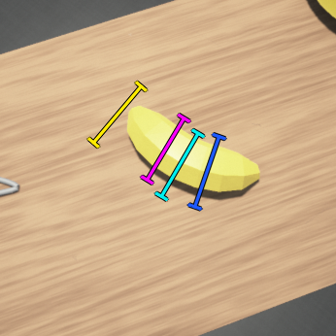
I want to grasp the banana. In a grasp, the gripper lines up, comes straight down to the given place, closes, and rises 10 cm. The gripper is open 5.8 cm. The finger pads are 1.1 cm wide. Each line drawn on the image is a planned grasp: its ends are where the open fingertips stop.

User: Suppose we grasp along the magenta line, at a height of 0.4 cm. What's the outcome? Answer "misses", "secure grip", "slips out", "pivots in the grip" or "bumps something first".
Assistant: secure grip
